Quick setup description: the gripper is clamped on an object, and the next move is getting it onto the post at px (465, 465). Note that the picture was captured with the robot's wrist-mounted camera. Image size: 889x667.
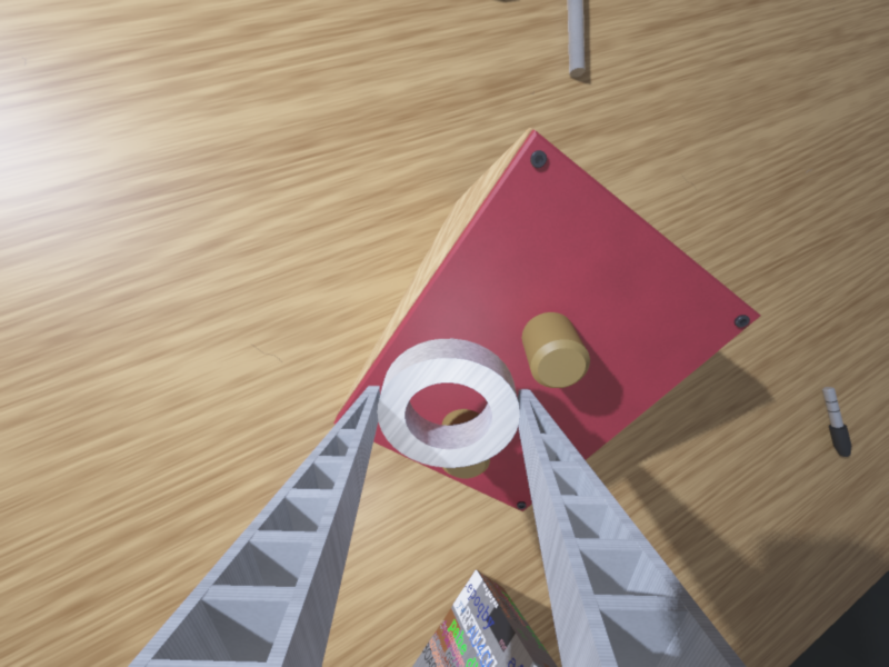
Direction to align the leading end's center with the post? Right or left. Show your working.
Leading end at (449, 394), post at (465, 465)
Gap along the axis ≈ 5.4 mm
Pushed straight on, it lands at (449, 384)
Its miss has a component of 15.2 px left
Scale that way ≈ 2.76 px/mm
Offset = 15.2 / 2.76 = 5.5 mm
=> right

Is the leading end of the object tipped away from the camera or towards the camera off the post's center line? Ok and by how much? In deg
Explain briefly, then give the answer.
Leading end at (449, 394)
10 mm back along its center line: (448, 415)
If it were straight, that would be at (448, 415)
The difference has a component of 0.1 px towards the camera
At about 2.52 px/mm, that's 0.1 / 2.52 = 0.0 mm
Its tail end leans asin(0.0 / 10) = 0° that way
=> 0 degrees

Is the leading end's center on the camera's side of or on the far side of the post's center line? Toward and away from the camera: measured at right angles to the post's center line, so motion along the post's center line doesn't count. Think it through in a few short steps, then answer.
Leading end at (449, 394), post at (465, 465)
Gap along the axis ≈ 5.4 mm
Pushed straight on, it lands at (449, 384)
Its miss has a component of 79.8 px towards the camera
Scale that way ≈ 2.07 px/mm
Offset = 79.8 / 2.07 = 38.6 mm
=> camera's side
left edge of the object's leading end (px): (383, 394)
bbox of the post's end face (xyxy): [445, 450, 485, 478]
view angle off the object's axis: 38 degrees
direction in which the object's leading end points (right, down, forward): [0.02, -0.50, 0.86]
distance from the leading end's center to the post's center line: 39.0 mm
